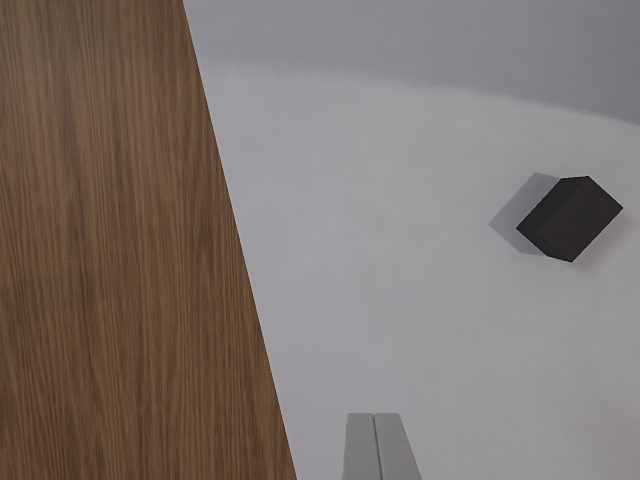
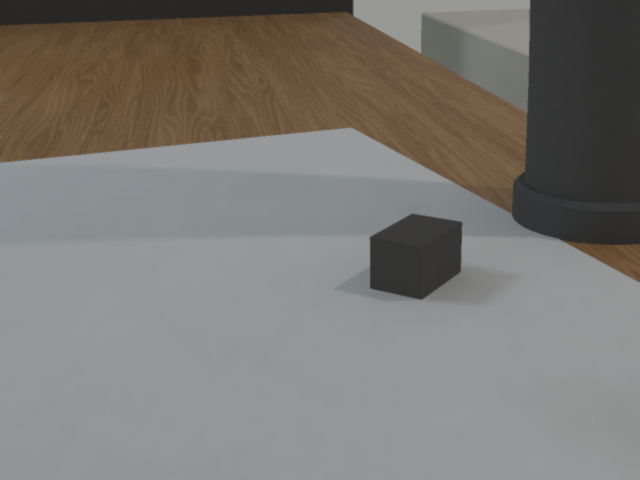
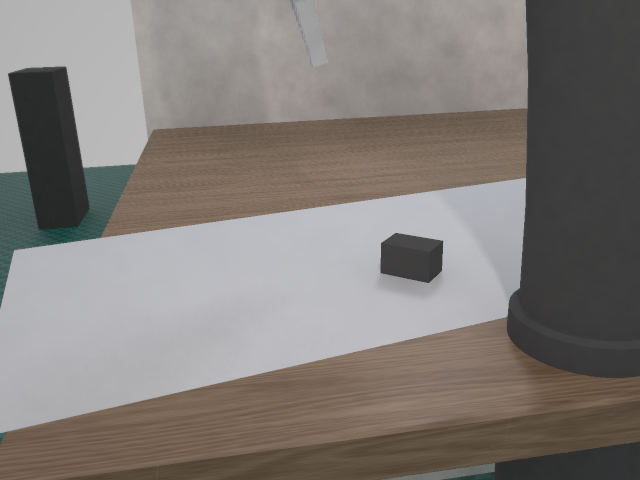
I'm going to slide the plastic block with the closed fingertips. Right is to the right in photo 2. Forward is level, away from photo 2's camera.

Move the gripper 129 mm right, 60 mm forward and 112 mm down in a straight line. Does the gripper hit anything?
No
